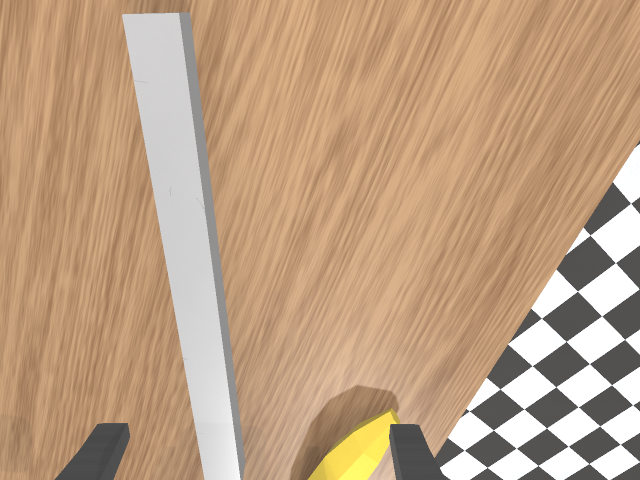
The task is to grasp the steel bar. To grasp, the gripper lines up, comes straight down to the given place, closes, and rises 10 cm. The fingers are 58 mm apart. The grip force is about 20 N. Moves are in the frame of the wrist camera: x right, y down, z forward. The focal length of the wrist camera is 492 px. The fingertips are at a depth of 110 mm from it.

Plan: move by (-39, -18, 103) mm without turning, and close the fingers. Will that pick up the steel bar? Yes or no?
Yes
